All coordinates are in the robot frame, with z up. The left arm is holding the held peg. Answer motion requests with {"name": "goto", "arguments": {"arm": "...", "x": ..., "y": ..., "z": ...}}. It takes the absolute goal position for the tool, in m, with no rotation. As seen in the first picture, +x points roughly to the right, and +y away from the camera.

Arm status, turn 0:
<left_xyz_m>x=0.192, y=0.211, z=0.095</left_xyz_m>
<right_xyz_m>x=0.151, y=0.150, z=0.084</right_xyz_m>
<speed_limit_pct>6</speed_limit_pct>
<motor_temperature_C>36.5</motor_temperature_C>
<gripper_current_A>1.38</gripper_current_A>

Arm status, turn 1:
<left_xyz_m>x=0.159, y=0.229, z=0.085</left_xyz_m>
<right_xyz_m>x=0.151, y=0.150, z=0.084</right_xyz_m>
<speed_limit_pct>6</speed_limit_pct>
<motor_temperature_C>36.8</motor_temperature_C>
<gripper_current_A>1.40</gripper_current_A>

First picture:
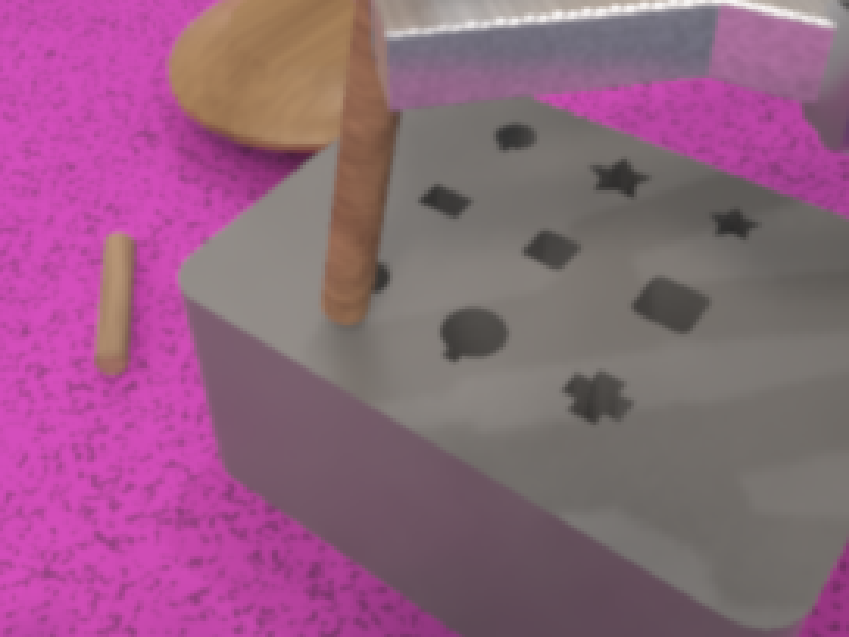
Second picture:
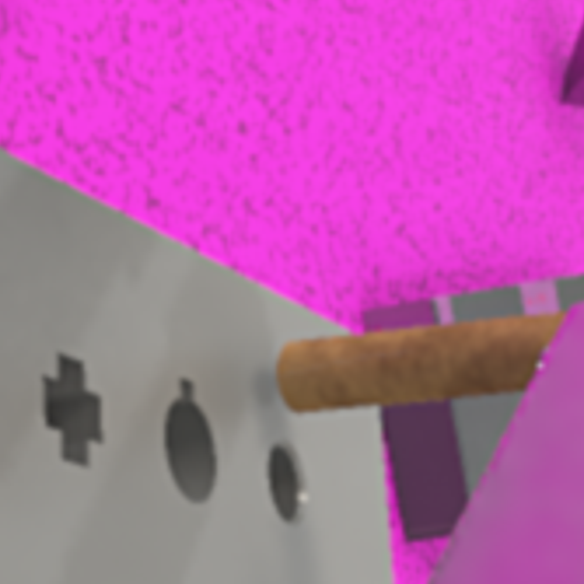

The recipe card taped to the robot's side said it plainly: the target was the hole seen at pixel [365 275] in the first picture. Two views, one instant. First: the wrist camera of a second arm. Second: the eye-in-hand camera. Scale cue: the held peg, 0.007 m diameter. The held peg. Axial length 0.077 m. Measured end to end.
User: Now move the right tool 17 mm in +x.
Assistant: {"name": "goto", "arguments": {"arm": "right", "x": 0.168, "y": 0.150, "z": 0.084}}

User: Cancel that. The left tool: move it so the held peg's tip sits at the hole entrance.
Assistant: {"name": "goto", "arguments": {"arm": "left", "x": 0.163, "y": 0.238, "z": 0.082}}
